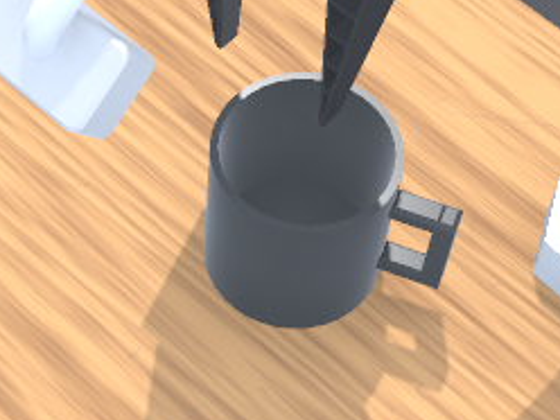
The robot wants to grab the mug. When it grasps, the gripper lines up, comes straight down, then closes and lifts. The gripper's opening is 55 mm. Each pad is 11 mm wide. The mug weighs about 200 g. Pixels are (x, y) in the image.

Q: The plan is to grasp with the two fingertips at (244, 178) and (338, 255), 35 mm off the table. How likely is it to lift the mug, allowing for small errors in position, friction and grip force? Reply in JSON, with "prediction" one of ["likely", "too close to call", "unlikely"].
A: {"prediction": "unlikely"}
